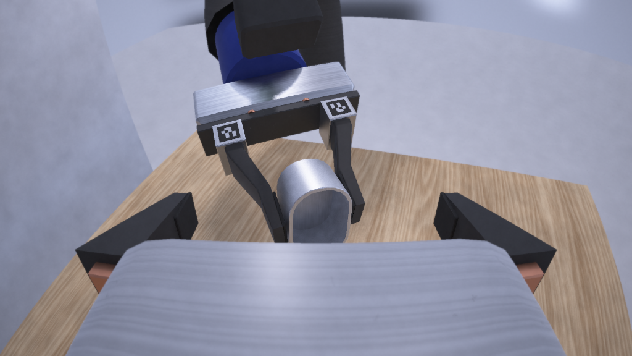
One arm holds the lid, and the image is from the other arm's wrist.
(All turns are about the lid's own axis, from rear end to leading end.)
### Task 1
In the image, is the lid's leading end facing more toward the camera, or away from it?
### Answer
Toward
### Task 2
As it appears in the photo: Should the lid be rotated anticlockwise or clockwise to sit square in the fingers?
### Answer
Anticlockwise
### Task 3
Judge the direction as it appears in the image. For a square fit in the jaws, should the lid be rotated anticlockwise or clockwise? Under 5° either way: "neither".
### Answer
Anticlockwise
